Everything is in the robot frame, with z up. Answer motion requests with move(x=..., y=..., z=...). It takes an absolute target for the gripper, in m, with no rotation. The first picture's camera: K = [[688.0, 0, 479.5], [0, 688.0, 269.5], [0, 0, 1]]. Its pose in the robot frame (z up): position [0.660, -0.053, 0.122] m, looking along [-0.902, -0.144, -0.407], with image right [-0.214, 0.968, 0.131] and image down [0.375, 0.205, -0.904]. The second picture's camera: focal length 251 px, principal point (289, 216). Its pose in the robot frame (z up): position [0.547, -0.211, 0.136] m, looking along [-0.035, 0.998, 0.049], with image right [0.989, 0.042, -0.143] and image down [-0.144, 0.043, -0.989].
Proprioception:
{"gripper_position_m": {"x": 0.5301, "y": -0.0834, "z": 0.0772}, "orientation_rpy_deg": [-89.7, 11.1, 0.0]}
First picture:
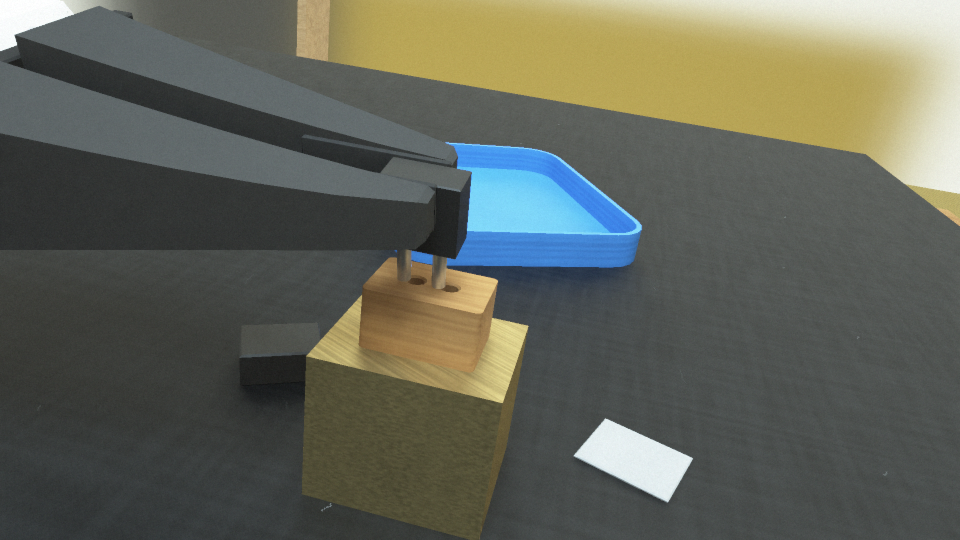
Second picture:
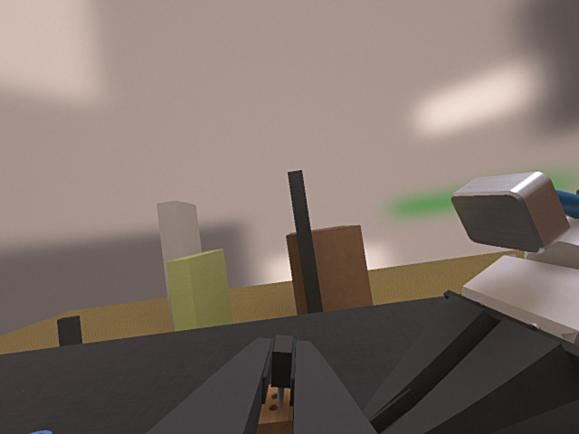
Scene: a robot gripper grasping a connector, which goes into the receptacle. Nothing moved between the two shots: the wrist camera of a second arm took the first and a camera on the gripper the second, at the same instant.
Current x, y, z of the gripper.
{"x": 0.5301, "y": -0.0834, "z": 0.0772}
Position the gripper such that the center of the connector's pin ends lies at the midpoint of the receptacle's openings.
move(x=0.5266, y=-0.0815, z=0.0755)
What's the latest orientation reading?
[-89.7, 11.1, 0.0]
